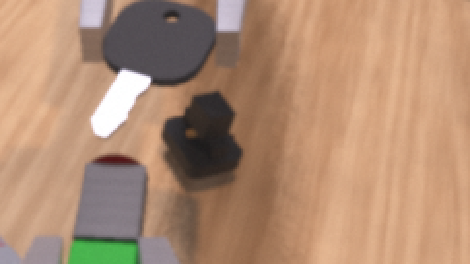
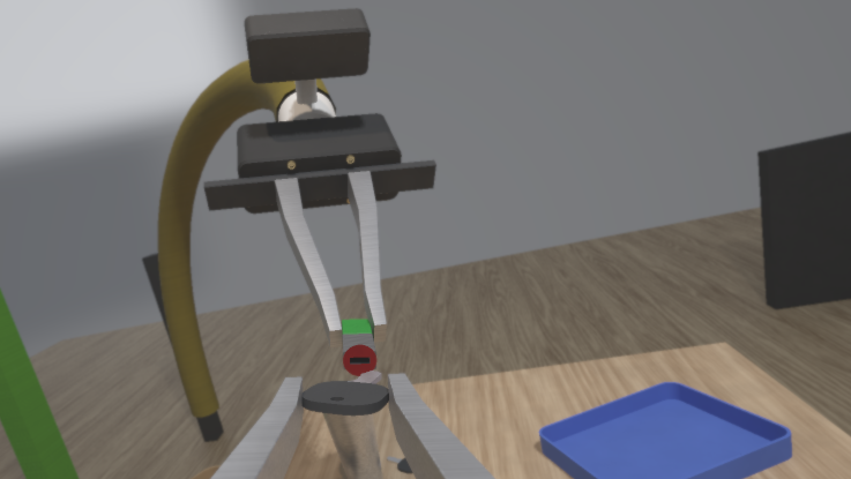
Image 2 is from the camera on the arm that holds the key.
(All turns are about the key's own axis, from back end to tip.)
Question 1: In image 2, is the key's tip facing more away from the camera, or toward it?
away
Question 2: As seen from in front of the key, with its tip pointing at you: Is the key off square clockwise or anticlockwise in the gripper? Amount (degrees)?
2° anticlockwise
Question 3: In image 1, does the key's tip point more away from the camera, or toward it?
toward
